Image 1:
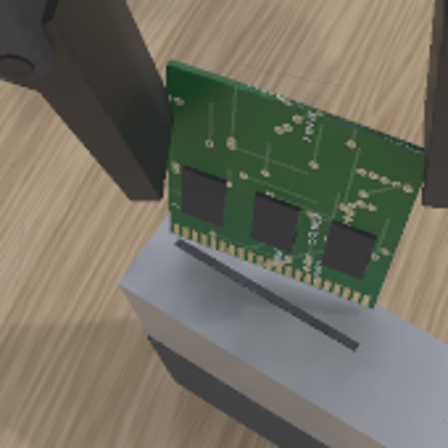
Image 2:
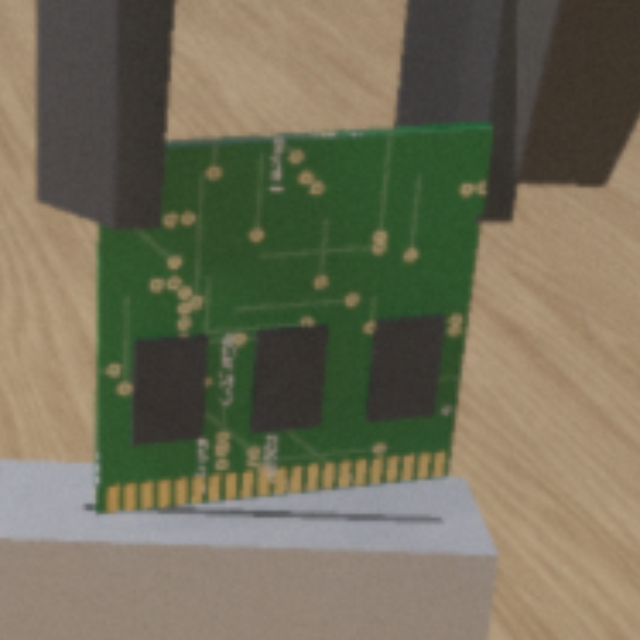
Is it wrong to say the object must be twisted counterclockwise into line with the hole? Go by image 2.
Yes
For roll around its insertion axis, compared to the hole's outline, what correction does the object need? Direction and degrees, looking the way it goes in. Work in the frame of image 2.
Clockwise 12°
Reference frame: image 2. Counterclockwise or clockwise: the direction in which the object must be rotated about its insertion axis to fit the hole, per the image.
clockwise
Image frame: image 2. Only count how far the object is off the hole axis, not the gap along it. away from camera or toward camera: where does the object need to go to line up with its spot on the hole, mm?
away from camera, 3.9 mm
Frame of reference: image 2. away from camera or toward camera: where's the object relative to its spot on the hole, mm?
toward camera, 3.9 mm
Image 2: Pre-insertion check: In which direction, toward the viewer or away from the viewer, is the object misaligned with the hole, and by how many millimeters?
Toward the viewer, 3.9 mm
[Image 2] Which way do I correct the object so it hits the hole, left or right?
left
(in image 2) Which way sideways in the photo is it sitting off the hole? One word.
right
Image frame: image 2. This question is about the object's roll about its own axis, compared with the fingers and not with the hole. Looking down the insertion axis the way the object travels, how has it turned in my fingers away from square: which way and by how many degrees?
Clockwise, 16 degrees
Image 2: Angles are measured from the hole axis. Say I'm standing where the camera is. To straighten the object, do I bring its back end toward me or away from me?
Away
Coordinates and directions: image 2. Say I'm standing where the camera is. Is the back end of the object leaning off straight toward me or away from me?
Toward
